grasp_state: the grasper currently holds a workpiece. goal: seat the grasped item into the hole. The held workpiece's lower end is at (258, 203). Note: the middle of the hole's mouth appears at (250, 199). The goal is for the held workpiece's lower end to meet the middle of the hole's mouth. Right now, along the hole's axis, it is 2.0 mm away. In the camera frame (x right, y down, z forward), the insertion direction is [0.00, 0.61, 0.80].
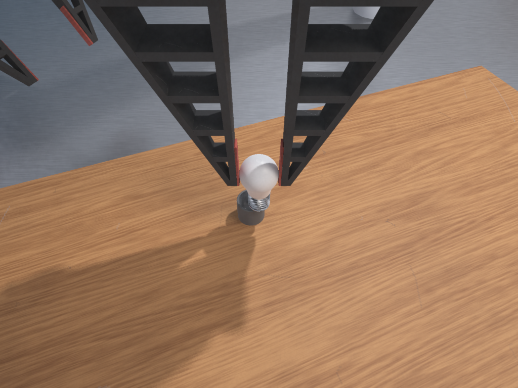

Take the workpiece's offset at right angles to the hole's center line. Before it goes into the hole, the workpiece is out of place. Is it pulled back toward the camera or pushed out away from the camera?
Pulled back
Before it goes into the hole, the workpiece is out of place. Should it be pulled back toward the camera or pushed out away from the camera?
Pushed out
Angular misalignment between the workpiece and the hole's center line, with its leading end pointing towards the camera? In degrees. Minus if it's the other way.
0
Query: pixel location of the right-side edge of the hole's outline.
(262, 199)
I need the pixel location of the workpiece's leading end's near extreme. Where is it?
(259, 212)
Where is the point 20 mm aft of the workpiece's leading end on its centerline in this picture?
(258, 179)
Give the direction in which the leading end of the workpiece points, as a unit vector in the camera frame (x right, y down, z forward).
[0.00, 0.61, 0.80]
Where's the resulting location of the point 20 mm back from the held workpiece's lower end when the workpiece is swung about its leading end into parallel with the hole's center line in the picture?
(259, 179)
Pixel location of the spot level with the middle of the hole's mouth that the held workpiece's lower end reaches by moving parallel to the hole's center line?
(258, 205)
